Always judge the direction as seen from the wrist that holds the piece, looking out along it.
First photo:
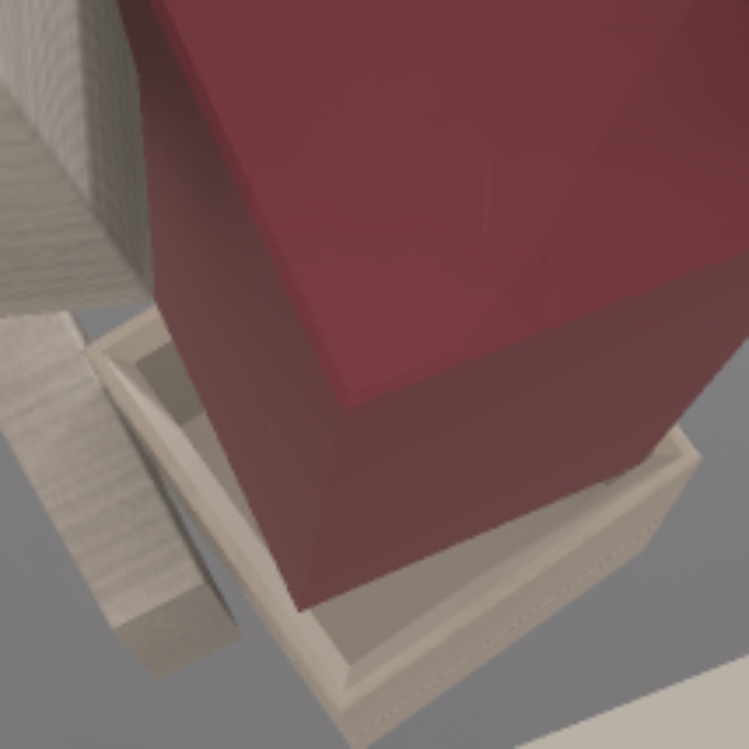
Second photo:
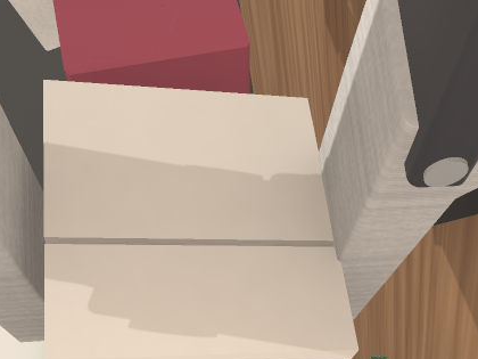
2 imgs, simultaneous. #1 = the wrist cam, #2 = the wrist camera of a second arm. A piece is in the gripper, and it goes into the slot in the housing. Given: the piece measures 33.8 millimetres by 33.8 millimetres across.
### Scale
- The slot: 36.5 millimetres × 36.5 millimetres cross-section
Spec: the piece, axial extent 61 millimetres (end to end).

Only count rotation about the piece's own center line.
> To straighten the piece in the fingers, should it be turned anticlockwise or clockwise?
Clockwise
